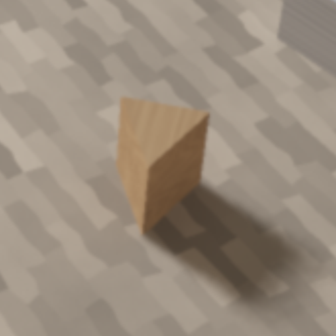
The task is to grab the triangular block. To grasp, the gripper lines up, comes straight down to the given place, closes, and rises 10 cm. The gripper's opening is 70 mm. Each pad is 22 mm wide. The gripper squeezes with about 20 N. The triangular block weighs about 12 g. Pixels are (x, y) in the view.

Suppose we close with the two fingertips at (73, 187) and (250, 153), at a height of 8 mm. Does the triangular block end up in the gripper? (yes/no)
yes
